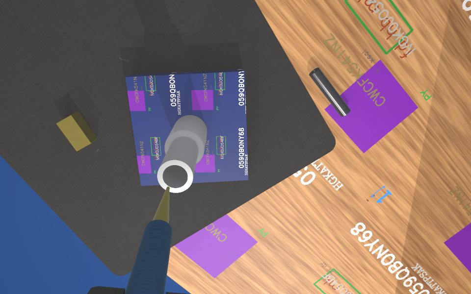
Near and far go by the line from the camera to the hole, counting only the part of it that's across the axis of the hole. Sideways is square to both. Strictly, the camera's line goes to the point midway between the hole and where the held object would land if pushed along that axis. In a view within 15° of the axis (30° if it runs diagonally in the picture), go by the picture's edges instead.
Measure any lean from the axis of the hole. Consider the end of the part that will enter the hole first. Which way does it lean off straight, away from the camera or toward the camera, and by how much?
Away from the camera, 6°

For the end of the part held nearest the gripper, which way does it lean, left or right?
right

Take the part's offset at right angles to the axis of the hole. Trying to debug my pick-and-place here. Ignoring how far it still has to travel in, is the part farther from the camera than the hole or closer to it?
Closer

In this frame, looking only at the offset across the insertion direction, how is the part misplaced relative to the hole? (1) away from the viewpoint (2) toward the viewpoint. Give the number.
2

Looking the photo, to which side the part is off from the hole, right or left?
Left
